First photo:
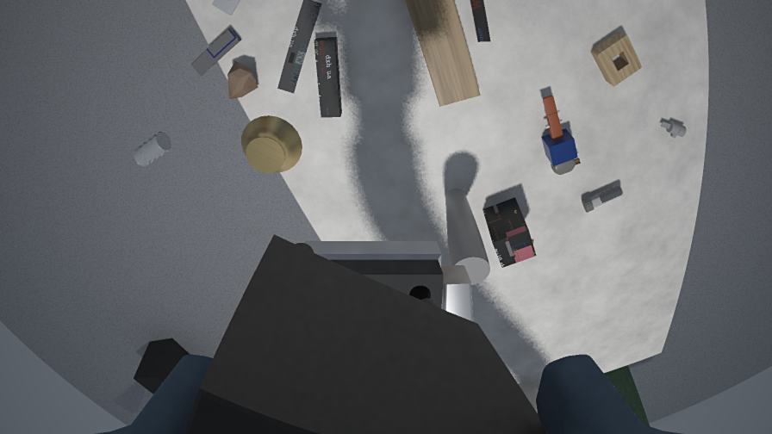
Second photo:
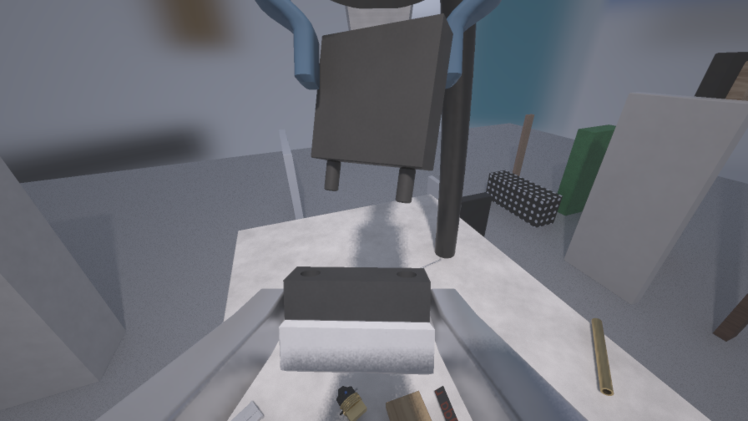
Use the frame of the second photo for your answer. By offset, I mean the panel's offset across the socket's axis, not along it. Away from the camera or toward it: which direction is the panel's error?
Away from the camera.

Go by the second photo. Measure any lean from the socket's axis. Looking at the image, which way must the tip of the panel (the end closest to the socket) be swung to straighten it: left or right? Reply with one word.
right

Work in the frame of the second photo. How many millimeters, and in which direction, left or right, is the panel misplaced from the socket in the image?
2.4 mm, right

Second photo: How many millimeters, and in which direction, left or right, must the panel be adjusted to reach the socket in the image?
2.4 mm, left

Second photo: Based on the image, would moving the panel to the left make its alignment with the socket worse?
No
